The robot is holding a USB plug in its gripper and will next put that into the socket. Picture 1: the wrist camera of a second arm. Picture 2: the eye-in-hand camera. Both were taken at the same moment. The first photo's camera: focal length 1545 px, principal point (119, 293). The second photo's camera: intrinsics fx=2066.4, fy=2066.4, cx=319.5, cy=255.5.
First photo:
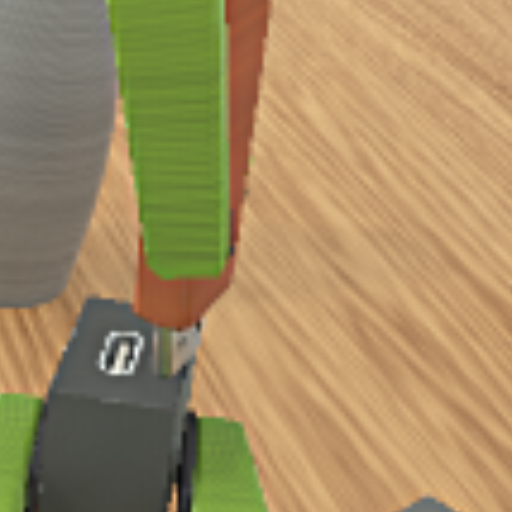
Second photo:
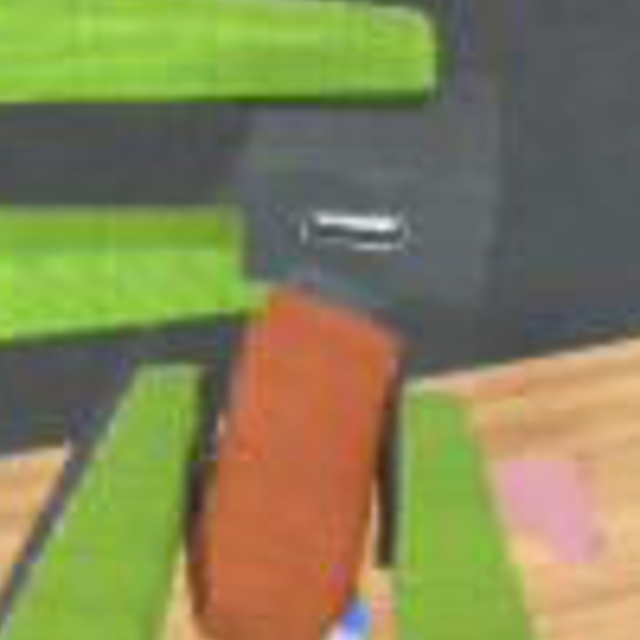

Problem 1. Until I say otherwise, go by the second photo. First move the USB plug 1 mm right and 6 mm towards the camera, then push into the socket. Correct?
Not yet. Tilt the USB plug's tail end 4° right, pivoting on its tip. Twist it 17° counterclockwise, as seen from its tail end. Then make that move, and slide it straight in.

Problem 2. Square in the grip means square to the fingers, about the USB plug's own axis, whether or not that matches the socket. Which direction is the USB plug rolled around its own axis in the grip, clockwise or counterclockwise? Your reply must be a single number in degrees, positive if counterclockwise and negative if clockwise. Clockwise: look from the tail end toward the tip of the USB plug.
-17
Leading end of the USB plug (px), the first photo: (175, 359)
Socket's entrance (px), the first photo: (120, 352)
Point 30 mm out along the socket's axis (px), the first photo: (153, 69)
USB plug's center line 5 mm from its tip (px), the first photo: (180, 316)
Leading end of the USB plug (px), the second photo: (335, 285)
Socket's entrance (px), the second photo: (354, 227)
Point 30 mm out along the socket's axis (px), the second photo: (336, 458)
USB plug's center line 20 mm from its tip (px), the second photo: (302, 431)
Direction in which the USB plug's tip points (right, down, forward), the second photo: [0.13, -0.56, 0.81]
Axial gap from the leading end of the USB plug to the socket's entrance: 1 mm
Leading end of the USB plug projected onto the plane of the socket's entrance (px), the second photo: (336, 279)
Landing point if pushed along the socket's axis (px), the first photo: (174, 366)
